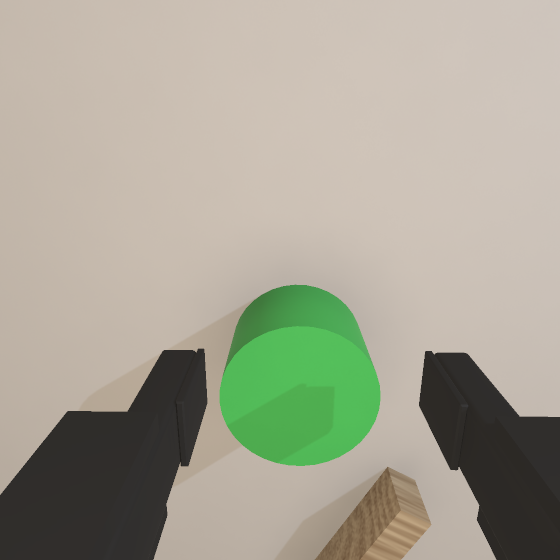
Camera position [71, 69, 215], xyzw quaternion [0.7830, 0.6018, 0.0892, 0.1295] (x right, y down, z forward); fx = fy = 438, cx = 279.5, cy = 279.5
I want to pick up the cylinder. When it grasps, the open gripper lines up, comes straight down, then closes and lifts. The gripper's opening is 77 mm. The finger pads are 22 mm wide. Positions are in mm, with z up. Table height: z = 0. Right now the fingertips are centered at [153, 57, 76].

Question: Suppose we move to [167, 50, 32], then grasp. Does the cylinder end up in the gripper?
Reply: Yes.

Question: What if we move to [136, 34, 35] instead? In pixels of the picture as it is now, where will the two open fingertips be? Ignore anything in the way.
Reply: [162, 308] and [336, 309]

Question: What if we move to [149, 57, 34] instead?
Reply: [220, 320] and [392, 322]
